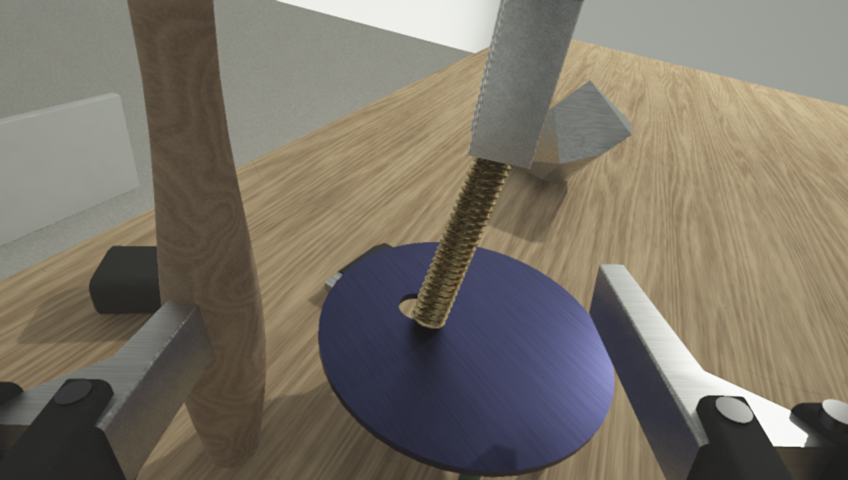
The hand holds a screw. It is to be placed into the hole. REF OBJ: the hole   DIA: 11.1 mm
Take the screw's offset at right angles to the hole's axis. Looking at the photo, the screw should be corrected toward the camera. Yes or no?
No
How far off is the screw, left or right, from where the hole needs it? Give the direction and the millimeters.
3.5 mm right
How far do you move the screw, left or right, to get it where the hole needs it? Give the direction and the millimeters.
3.5 mm left
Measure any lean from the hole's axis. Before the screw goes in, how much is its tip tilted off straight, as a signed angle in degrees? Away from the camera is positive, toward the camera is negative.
-14°
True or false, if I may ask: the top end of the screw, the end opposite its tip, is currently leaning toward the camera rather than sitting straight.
False
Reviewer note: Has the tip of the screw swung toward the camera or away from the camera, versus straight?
The tip has swung 14° toward the camera.
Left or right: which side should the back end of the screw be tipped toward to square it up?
Left
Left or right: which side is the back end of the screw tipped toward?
Right
